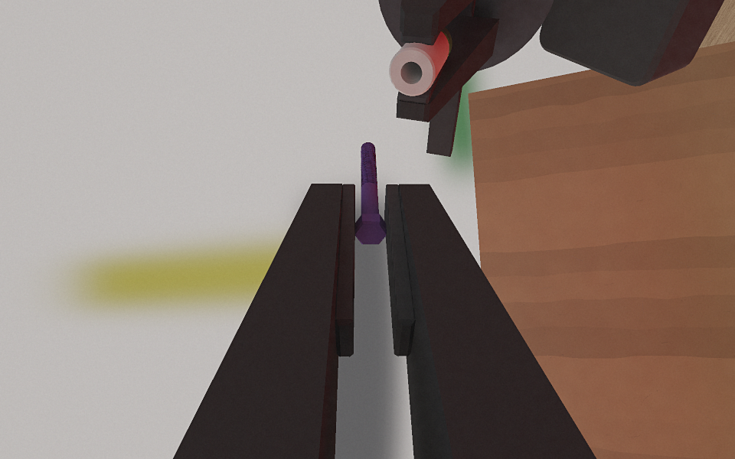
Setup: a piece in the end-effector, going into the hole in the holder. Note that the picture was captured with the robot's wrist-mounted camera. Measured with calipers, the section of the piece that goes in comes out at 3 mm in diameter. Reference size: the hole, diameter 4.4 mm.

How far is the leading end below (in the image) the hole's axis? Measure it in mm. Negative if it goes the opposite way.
12
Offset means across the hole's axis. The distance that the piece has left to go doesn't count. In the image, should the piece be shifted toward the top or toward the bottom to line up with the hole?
Toward the top
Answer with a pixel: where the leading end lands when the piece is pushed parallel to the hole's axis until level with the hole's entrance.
x=383, y=125
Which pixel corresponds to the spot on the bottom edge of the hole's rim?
x=410, y=84
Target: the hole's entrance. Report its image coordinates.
x=411, y=73
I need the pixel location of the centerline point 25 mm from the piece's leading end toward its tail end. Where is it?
x=370, y=227
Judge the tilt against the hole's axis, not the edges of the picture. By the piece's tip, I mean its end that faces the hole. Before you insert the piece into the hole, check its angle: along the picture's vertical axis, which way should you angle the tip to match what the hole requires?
Down
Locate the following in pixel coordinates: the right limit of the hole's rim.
x=422, y=74
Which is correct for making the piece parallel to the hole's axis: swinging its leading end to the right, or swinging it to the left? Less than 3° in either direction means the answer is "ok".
Right
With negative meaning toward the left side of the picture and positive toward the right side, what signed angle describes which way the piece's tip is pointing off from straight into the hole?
-18°
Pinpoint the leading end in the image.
x=368, y=148
